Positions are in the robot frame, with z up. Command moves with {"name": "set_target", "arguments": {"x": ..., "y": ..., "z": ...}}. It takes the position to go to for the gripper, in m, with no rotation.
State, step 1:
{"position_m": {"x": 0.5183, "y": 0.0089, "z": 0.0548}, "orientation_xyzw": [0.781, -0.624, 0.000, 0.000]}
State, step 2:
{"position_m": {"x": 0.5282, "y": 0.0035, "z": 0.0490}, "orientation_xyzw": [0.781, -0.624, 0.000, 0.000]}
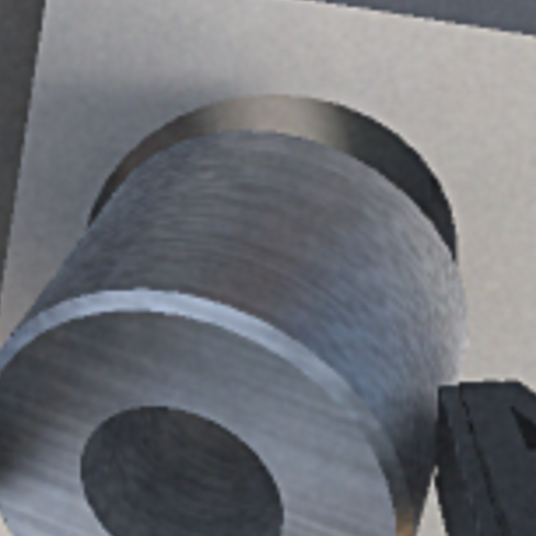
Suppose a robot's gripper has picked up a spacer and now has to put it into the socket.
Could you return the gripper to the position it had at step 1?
{"name": "set_target", "arguments": {"x": 0.5183, "y": 0.0089, "z": 0.0548}}
